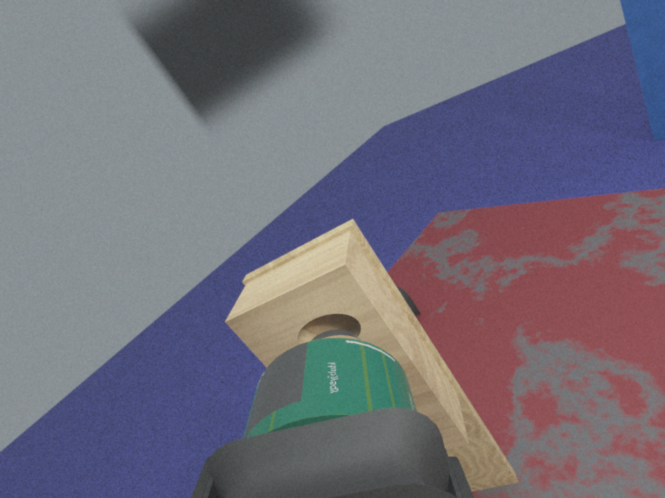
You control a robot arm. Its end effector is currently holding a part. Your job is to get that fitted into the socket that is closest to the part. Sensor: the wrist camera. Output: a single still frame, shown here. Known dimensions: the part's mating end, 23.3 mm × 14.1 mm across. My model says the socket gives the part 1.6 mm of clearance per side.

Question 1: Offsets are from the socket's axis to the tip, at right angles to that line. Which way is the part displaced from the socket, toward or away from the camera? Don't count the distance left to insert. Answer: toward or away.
away

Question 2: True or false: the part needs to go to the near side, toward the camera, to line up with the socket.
True

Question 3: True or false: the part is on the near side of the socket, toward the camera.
False

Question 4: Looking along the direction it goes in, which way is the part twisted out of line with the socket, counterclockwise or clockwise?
It's twisted 16° clockwise out of line.

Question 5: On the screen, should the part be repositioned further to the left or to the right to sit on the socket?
It should be repositioned further to the left.

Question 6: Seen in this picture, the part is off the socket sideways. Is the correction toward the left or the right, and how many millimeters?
Toward the left, 2.0 mm

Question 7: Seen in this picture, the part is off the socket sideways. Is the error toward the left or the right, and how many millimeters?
Toward the right, 2.0 mm

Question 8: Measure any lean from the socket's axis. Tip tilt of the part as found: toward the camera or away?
As found, the tip is tilted 9° away from the camera.

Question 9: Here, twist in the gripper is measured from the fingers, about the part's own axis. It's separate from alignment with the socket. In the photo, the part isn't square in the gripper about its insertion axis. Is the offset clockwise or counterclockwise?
Counterclockwise

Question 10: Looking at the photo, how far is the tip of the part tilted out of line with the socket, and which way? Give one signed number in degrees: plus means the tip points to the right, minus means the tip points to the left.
-5°

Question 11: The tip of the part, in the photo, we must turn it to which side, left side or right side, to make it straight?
right

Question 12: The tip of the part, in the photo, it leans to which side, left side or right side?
left
